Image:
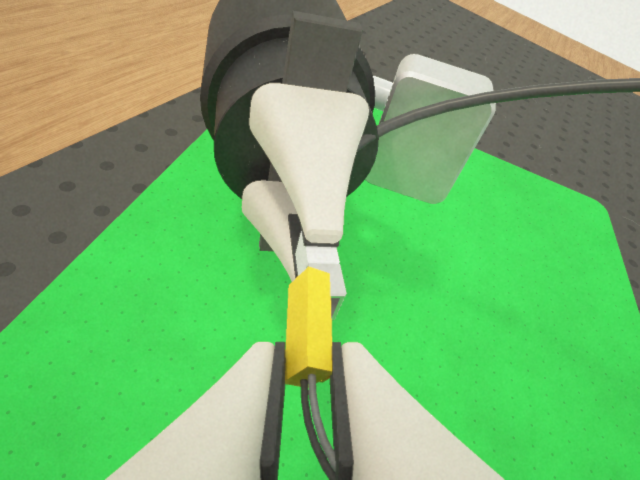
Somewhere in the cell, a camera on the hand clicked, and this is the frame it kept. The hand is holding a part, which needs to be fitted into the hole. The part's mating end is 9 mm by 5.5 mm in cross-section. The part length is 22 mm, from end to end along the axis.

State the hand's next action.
Swing the part's back end 7.8 deg right and 3.0 deg toward the camera, pivoting on its tip. Roll it 18.8 deg counterclockwise, as seen from its back end. Move the part 2.6 mm right and 15.4 mm away from the camera. Then guide it straight in.

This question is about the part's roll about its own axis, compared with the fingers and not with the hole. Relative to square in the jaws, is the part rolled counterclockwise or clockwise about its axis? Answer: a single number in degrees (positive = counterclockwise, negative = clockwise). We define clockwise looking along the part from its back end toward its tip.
-29.5

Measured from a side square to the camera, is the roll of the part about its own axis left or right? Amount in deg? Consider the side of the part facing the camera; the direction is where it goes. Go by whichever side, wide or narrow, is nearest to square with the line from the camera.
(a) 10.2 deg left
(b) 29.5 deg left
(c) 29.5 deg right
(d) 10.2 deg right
c

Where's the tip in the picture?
[309, 278]

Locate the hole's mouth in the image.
[324, 308]

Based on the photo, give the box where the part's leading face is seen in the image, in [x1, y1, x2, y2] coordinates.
[288, 265, 329, 290]

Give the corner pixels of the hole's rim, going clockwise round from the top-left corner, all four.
[317, 297], [340, 298], [331, 318], [310, 318]

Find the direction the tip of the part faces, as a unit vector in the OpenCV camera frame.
[-0.01, -0.78, 0.62]

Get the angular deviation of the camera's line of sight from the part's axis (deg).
57.1

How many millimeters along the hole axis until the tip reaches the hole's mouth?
1.1 mm

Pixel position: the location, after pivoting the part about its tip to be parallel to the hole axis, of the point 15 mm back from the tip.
[318, 338]

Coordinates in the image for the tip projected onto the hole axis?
[325, 312]

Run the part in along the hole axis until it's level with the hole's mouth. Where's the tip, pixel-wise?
[308, 274]

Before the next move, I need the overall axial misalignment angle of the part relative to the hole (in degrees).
8.4
